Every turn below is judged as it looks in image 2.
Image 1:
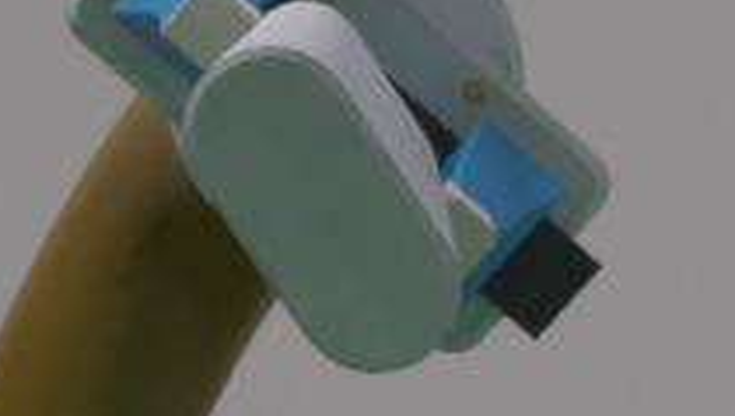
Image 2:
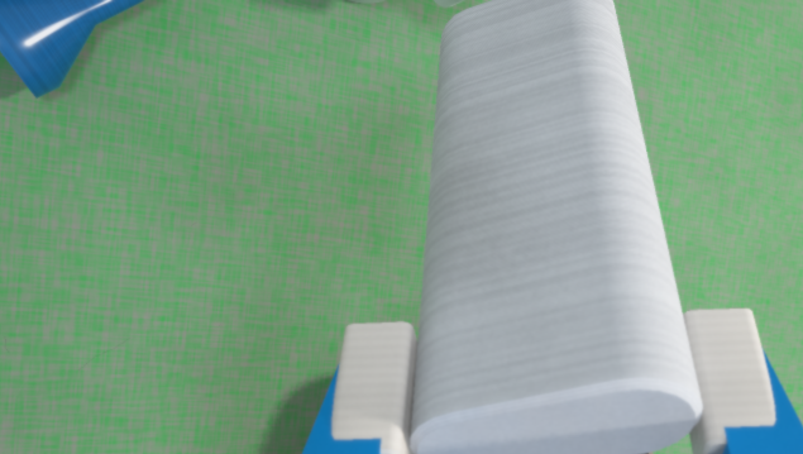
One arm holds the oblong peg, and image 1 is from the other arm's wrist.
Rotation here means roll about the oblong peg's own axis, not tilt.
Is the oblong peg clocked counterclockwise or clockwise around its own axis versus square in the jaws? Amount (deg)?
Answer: counterclockwise, 15°
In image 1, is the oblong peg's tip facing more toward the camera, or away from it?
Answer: toward
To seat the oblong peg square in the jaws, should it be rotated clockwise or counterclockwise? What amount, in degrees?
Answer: clockwise, 15°
